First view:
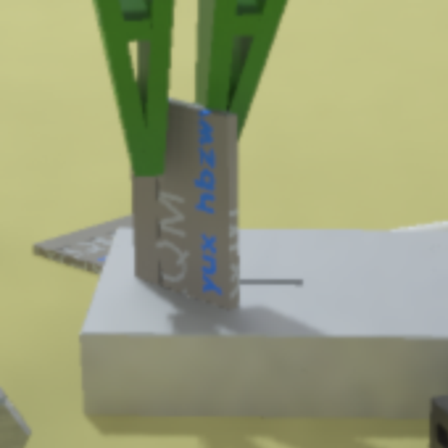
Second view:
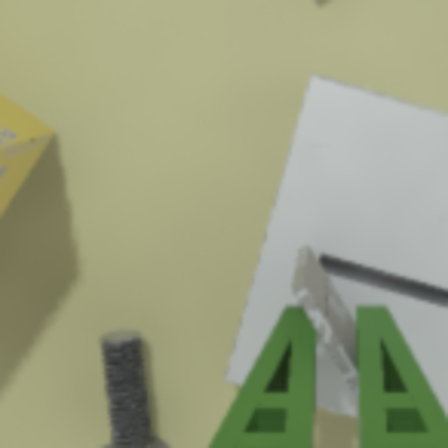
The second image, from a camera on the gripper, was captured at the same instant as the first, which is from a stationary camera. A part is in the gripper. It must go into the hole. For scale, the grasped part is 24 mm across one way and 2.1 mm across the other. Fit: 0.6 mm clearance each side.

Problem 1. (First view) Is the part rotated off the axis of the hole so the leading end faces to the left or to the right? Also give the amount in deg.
0°
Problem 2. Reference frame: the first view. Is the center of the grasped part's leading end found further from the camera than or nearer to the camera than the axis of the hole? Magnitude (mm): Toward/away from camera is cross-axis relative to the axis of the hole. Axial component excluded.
5.9 mm nearer
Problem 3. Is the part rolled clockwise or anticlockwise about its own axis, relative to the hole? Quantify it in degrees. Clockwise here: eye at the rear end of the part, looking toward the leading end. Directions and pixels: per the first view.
43° clockwise
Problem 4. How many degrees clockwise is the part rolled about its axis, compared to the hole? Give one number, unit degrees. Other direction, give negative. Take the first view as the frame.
43
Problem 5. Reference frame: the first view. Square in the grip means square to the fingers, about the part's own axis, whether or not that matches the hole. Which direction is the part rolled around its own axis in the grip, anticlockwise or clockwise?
anticlockwise
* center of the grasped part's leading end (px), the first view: [186, 292]
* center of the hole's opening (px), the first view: [229, 281]
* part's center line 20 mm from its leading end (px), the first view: [183, 175]
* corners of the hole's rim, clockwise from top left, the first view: [158, 278], [302, 279], [302, 285], [156, 284]
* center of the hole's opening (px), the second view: [386, 281]
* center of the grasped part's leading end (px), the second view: [337, 304]
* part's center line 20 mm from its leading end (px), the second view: [338, 332]
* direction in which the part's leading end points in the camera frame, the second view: [0.00, -0.20, 0.98]
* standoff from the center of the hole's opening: 0.2 mm
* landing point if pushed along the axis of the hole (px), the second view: [337, 304]
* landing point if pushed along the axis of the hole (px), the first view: [186, 293]
